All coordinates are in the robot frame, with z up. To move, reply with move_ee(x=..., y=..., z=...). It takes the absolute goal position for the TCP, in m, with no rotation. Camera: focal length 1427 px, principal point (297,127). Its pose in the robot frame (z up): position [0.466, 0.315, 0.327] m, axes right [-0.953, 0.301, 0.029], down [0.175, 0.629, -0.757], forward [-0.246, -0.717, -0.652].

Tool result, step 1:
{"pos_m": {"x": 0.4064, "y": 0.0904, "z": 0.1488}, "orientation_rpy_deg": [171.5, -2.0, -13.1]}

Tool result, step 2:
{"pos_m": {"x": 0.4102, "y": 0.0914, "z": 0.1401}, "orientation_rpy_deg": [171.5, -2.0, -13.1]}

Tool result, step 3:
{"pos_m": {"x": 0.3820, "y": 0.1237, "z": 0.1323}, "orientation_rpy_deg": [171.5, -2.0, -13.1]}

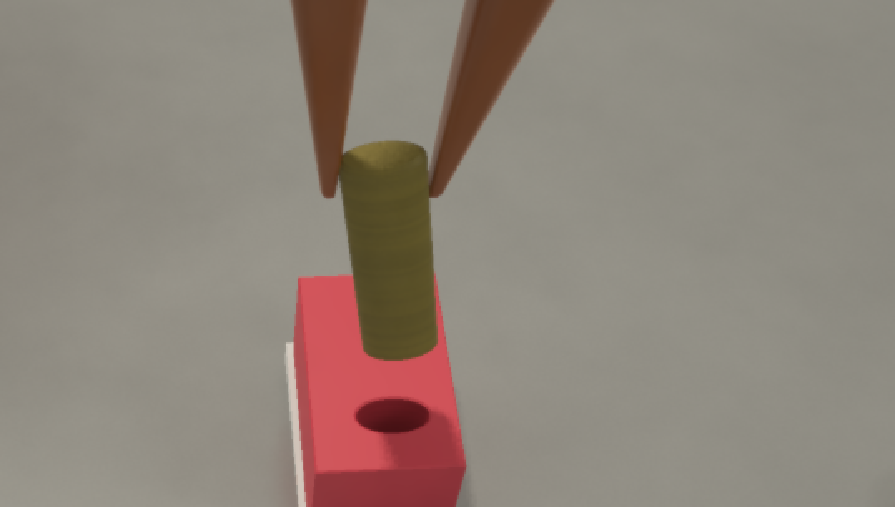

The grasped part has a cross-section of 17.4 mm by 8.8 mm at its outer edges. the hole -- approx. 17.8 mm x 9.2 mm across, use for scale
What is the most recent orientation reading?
[171.5, -2.0, -13.1]
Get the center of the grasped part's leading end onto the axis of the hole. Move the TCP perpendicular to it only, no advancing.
move_ee(x=0.3832, y=0.1282, z=0.1316)
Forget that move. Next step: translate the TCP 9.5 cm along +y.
move_ee(x=0.3820, y=0.2187, z=0.1323)
